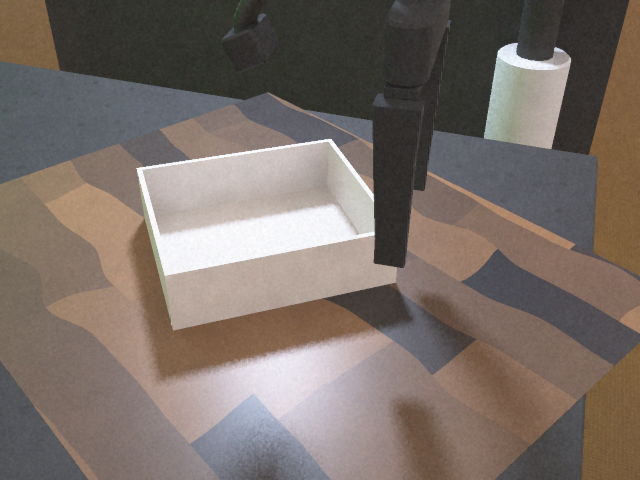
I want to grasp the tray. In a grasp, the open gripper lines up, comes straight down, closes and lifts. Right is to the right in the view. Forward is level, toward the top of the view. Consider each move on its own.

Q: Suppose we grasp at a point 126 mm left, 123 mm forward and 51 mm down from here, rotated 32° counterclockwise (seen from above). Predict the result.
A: It's held firmly, and lifts cleanly.

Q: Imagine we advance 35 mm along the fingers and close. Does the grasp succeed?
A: No

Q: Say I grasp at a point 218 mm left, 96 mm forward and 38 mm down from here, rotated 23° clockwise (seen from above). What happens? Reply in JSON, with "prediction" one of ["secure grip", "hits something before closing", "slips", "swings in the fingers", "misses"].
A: {"prediction": "slips"}

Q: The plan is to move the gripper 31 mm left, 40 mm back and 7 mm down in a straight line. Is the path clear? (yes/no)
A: yes

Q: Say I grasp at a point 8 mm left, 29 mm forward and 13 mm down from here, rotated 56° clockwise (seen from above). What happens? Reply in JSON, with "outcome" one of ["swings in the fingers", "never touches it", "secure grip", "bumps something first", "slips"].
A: {"outcome": "never touches it"}

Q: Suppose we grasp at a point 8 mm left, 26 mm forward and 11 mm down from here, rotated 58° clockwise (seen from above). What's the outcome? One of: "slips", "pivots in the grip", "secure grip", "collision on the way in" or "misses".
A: misses

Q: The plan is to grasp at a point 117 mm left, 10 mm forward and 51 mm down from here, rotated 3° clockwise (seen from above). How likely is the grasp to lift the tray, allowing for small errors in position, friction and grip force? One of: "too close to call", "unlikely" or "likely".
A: unlikely

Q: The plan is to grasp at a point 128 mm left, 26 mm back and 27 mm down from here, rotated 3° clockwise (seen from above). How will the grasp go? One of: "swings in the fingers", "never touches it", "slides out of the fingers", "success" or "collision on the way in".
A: success

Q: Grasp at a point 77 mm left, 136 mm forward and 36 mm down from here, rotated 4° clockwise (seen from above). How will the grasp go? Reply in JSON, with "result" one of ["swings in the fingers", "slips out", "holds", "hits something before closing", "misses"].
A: {"result": "holds"}

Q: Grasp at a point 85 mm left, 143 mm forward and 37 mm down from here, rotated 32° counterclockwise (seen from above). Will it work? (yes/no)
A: yes

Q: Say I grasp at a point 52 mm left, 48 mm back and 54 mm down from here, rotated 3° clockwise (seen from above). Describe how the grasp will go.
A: A finger hits the tray on the way in.
